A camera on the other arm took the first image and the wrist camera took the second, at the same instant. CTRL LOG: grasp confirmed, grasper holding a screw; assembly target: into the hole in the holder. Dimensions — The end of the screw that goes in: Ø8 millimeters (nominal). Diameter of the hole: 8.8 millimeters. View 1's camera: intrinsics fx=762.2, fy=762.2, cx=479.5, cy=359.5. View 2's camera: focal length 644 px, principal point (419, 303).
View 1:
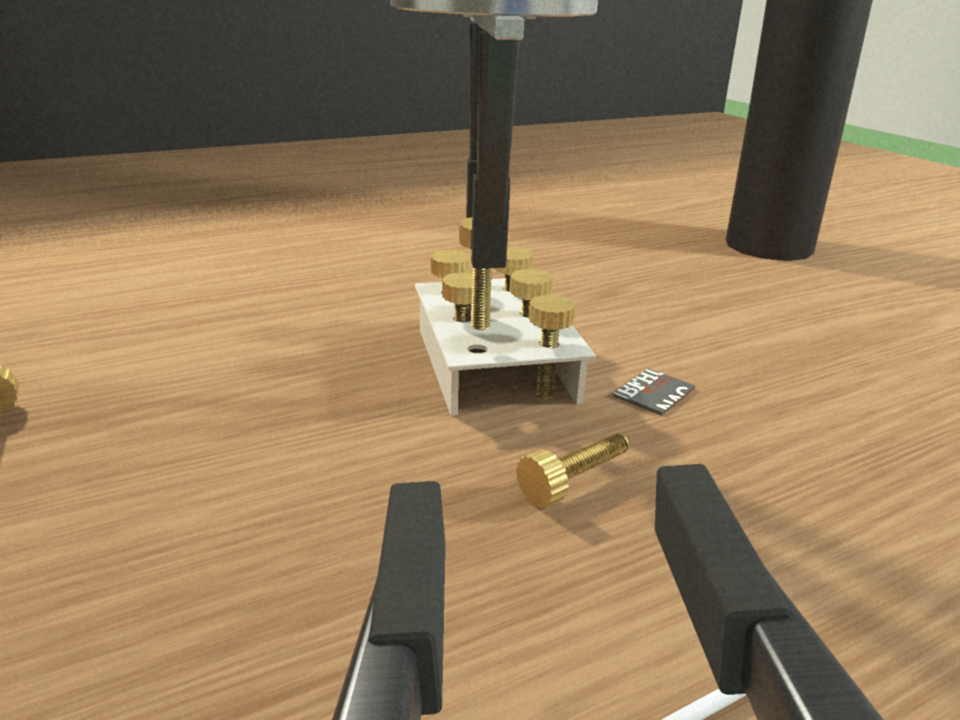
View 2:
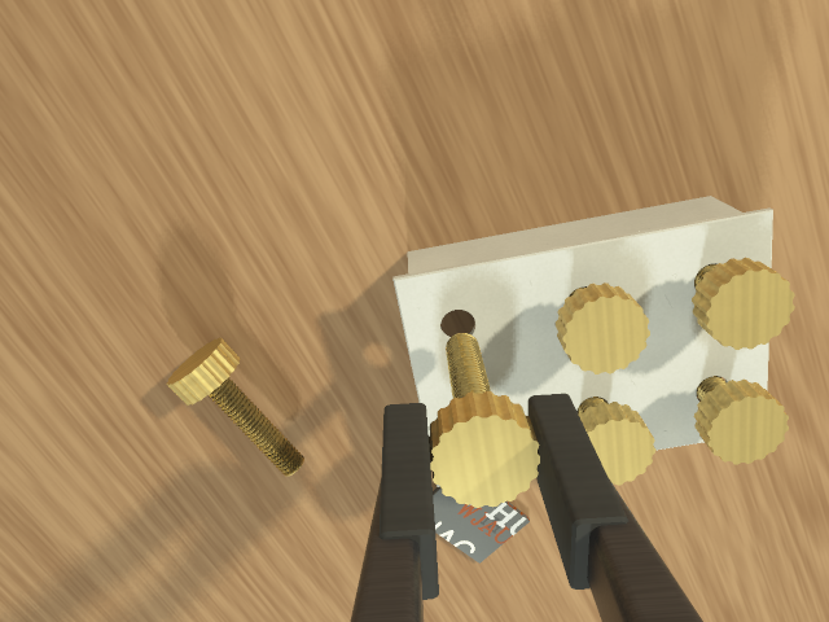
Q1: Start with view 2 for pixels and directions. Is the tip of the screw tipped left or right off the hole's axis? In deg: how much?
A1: 0°
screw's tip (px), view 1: (480, 326)
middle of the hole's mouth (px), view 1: (477, 348)
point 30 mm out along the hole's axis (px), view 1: (479, 282)
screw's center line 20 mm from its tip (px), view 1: (482, 281)
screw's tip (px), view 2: (462, 347)
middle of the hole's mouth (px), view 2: (458, 325)
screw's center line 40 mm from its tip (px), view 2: (482, 448)
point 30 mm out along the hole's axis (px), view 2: (470, 386)
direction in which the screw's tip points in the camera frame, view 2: [-0.03, -0.38, 0.92]
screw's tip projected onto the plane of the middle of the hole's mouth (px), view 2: (458, 328)
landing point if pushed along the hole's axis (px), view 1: (479, 348)
